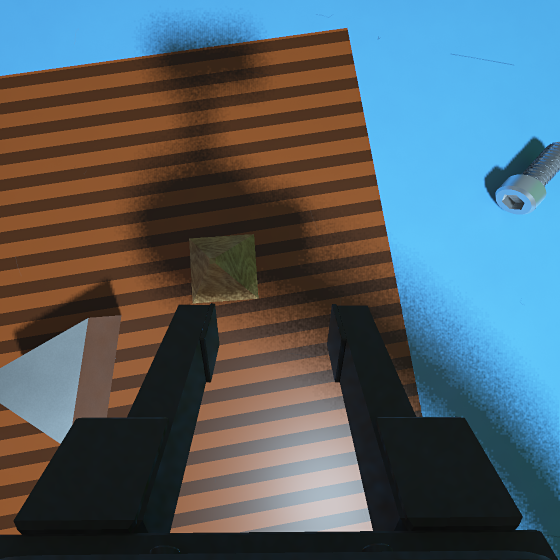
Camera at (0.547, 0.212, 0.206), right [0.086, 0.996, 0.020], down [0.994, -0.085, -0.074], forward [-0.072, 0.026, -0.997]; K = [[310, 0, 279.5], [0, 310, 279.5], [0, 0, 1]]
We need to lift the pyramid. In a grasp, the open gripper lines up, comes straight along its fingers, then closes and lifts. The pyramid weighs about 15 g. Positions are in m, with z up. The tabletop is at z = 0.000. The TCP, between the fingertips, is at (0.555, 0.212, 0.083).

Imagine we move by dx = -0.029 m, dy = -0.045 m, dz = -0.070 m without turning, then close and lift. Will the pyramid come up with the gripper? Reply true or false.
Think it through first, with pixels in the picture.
Open fingertips: (162, 276) and (233, 277)
Their height above the table: 0.013 m
Way in: a finger hits the pyramid at (231, 276).
Answer: false
